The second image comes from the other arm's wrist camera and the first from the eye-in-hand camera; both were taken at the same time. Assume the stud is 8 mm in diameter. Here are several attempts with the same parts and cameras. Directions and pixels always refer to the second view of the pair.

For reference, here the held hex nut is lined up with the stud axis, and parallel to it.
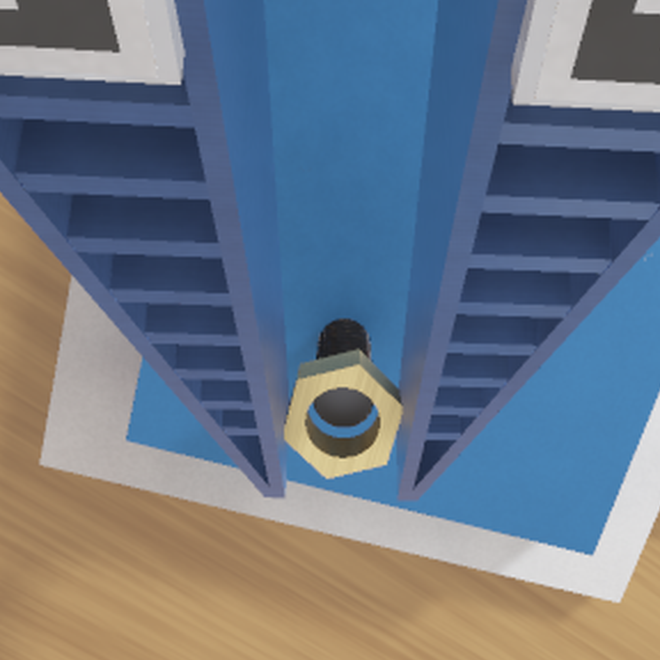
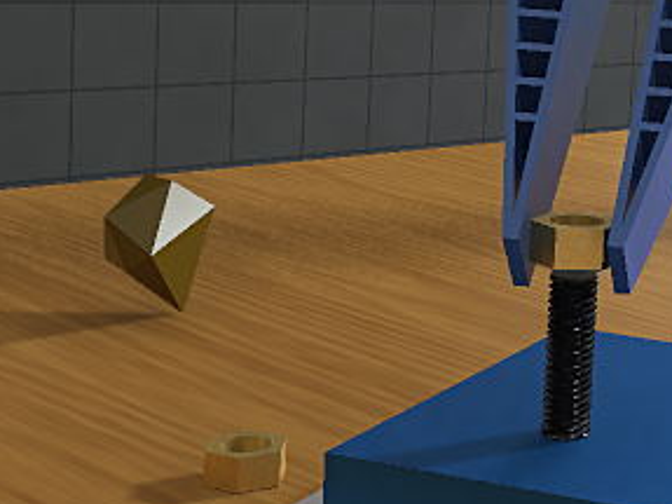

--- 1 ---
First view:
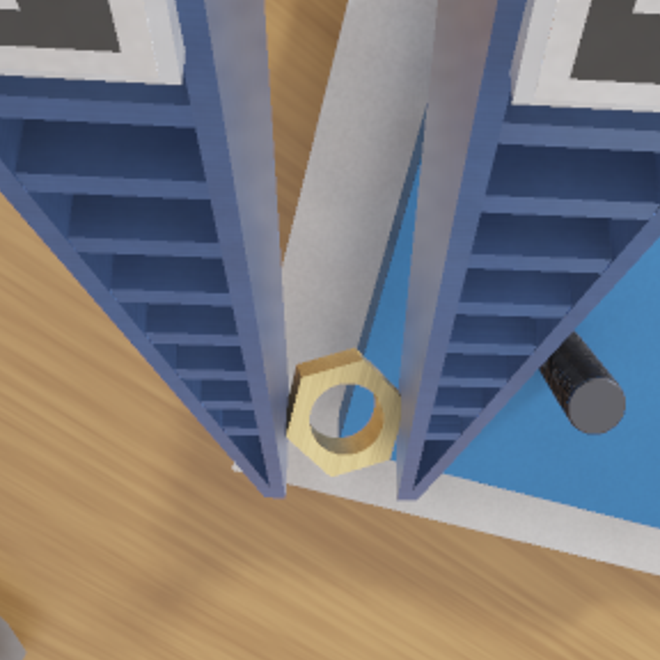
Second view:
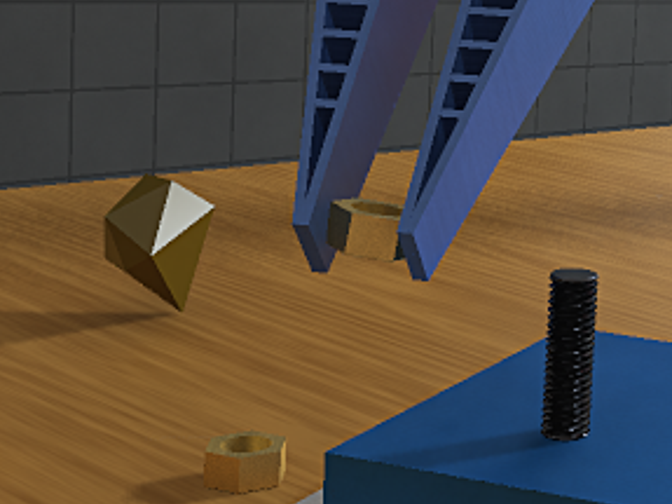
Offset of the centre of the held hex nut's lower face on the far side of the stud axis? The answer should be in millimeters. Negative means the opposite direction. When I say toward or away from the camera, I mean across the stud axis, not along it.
8.3

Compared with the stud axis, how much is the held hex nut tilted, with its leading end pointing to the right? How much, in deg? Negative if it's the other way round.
-8
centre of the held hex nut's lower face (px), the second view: (370, 250)
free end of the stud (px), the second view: (574, 273)

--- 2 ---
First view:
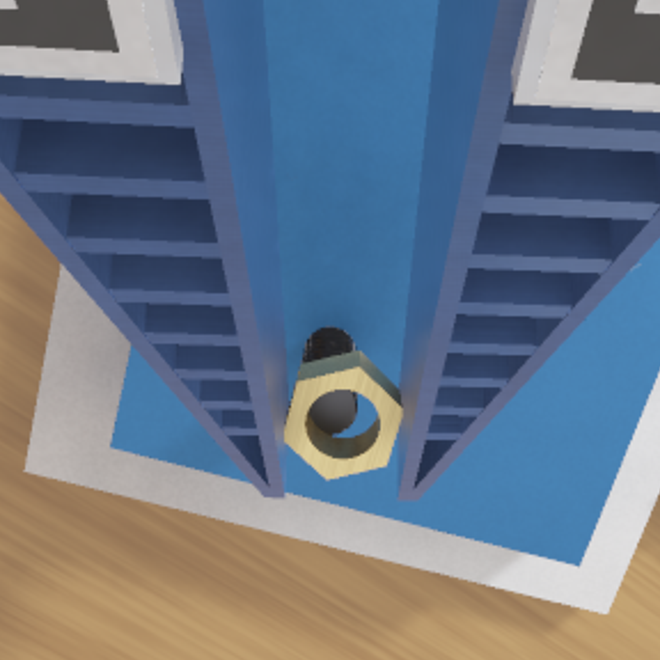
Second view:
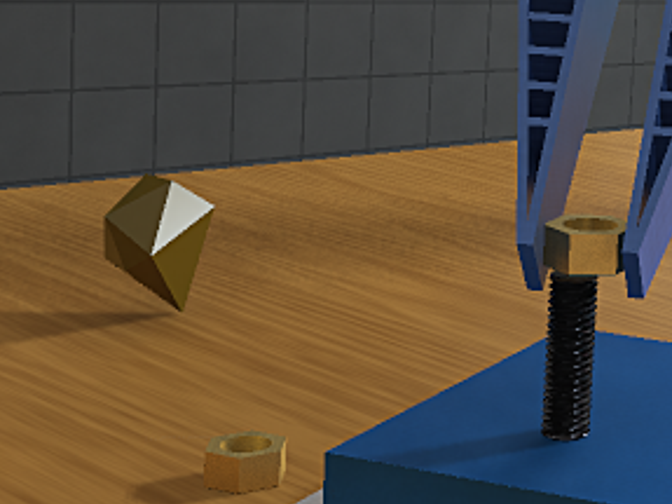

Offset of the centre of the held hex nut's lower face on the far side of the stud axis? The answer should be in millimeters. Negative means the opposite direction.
0.4

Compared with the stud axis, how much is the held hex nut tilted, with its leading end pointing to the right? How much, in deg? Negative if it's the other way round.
1
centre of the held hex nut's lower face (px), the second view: (588, 265)
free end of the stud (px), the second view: (574, 273)
